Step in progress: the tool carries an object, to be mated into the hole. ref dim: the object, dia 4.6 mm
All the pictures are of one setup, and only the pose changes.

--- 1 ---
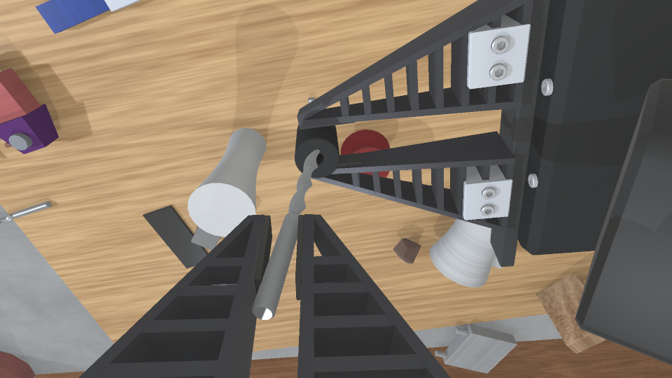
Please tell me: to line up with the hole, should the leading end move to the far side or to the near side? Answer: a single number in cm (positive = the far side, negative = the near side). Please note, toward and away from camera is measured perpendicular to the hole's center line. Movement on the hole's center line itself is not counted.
0.5
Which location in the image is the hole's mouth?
[317, 159]
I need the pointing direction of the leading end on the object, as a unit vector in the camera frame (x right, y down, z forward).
[0.10, -0.53, 0.84]

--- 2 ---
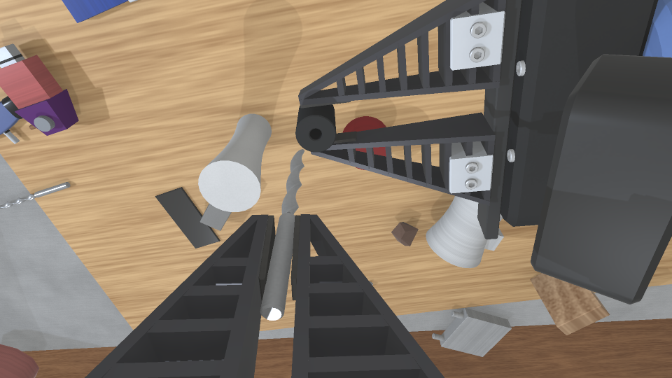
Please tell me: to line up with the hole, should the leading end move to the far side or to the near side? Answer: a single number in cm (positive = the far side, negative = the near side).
0.4
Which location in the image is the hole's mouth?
[315, 134]
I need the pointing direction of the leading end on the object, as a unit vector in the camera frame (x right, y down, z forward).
[0.00, -0.53, 0.85]

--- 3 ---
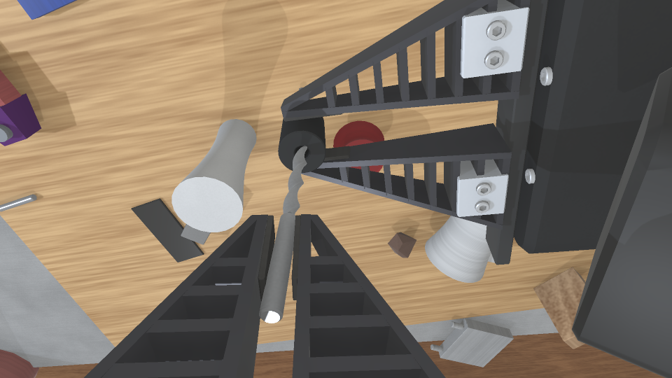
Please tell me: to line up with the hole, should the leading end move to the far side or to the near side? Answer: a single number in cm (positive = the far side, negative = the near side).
0.1
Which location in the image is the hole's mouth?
[302, 153]
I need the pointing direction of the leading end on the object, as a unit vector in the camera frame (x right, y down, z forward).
[0.02, -0.56, 0.83]
